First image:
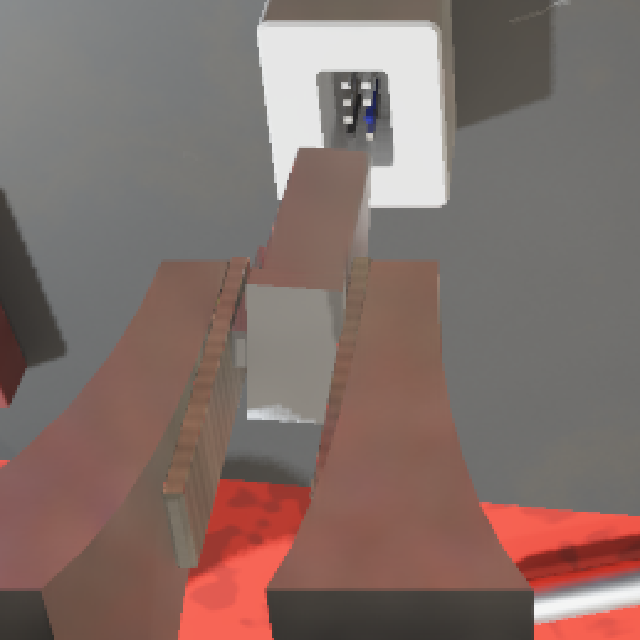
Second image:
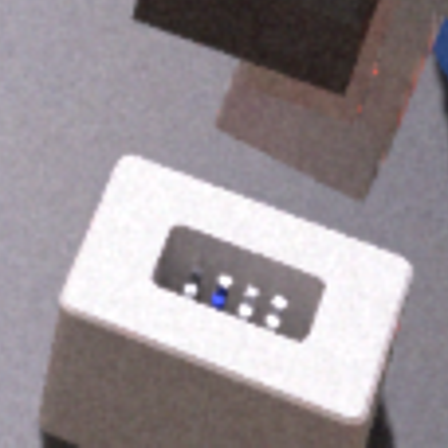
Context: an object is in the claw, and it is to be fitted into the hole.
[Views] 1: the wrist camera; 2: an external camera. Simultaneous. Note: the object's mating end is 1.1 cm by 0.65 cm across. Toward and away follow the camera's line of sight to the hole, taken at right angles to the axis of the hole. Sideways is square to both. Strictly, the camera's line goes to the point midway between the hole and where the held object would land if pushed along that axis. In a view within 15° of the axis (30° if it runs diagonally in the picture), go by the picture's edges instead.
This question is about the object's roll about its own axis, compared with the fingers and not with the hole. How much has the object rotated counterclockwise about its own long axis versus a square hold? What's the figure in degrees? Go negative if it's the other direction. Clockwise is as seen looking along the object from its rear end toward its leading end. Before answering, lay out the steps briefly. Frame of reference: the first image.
Across its leading end, its midline runs from [296, 198] to [370, 204]
Square in the fingers, that would run from [296, 201] to [370, 201]
So it's rolled about 5° clockwise
Answer: -5
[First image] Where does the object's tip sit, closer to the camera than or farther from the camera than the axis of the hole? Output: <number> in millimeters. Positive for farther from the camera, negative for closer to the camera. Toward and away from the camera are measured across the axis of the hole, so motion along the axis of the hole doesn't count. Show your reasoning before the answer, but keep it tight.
The first image: leading end at [333, 201], hole at [356, 119]
The second image: leading end at [300, 139], hole at [238, 281]
Let g be the gap along the axis, d the offset away from the first image's camera, and s the offset to the right in the first image
s ≈ -0.5 mm
In the first image it looks 7.4 mm out along the axis: 0.57 g + 0.82 d = 7.4
In the second image it looks 2.0 mm across the axis (right is positive): -0.95 d - 0.33 s = 2.0
Solving: g = 15.8 mm, d = -1.9 mm
Answer: -1.9
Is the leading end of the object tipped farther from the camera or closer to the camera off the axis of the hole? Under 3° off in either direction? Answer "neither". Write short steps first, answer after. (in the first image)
If it were straight, the object would be seen about 38° from end-on
It's seen about 33° from end-on
Its rear end leans 38 - 33 = 5° closer to the camera, so its leading end points farther from the camera
Answer: farther
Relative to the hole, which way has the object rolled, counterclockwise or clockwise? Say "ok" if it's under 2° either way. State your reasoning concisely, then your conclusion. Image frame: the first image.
Across its leading end, its midline runs from [296, 198] to [370, 204]
Matched to the hole, that would run from [296, 201] to [370, 201]
So it's rolled about 5° clockwise
Answer: clockwise
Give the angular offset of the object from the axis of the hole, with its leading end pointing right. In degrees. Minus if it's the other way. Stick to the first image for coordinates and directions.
+1
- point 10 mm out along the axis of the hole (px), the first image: [343, 180]
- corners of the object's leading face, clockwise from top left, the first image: [296, 144], [372, 150], [367, 256], [295, 250]
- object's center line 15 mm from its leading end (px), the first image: [307, 302]
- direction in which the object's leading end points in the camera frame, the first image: [0.00, -0.45, 0.89]
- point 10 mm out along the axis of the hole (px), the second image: [259, 186]
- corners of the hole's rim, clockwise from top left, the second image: [172, 219], [328, 279], [306, 345], [147, 283]
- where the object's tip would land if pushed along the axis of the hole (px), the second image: [265, 291]
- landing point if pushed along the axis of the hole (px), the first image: [353, 103]
